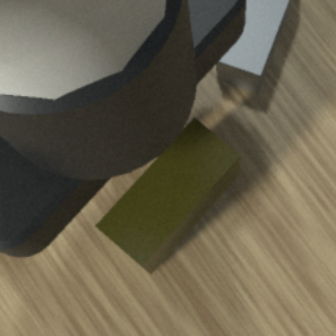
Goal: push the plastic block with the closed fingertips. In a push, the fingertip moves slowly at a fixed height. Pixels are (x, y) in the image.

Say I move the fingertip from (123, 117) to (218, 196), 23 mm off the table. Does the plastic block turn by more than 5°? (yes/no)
yes
